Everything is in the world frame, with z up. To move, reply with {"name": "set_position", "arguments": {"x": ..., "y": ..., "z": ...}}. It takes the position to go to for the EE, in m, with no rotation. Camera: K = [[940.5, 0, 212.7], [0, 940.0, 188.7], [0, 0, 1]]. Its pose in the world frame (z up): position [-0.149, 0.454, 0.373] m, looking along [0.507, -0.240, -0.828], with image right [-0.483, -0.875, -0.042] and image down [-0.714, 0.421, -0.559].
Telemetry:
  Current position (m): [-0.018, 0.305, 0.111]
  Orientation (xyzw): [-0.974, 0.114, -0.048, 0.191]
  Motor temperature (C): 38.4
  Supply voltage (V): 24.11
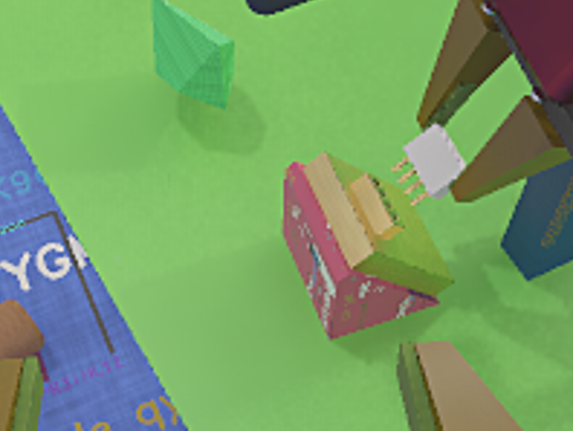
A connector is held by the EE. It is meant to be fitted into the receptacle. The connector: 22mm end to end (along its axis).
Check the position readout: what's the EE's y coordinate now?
0.305
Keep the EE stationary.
{"name": "set_position", "arguments": {"x": -0.018, "y": 0.305, "z": 0.111}}
